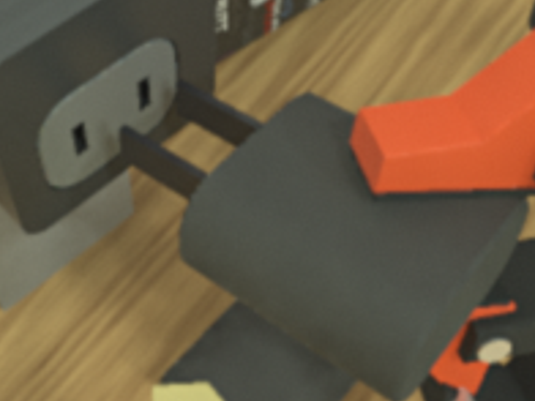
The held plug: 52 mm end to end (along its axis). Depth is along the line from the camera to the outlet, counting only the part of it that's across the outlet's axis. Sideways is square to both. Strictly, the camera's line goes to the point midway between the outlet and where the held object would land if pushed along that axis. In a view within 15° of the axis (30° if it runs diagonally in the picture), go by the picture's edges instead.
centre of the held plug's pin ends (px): (150, 117)
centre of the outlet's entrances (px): (112, 116)
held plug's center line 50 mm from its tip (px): (452, 292)
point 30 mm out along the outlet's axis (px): (252, 244)
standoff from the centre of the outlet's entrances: 4.2 mm
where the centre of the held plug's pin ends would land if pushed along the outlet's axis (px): (132, 101)
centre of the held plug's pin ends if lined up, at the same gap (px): (130, 132)
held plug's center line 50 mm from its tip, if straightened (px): (412, 351)
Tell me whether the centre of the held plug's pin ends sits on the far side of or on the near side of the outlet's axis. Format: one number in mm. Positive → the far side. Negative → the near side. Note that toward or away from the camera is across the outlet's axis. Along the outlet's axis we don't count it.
1.5
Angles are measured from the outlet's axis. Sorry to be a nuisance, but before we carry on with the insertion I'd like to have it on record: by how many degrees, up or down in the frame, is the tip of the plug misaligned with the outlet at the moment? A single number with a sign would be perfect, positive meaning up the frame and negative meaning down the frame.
-9.9°
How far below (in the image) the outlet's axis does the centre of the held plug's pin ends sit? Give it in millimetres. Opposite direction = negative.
-3.6
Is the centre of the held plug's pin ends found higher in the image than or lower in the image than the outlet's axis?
higher
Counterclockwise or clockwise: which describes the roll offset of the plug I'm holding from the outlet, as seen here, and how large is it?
Clockwise, 6.8°.
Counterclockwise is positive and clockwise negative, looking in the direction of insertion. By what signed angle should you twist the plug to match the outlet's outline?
+6.8°
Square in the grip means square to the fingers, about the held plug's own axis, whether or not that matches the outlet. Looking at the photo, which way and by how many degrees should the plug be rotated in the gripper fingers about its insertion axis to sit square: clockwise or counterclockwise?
clockwise, 9.7°
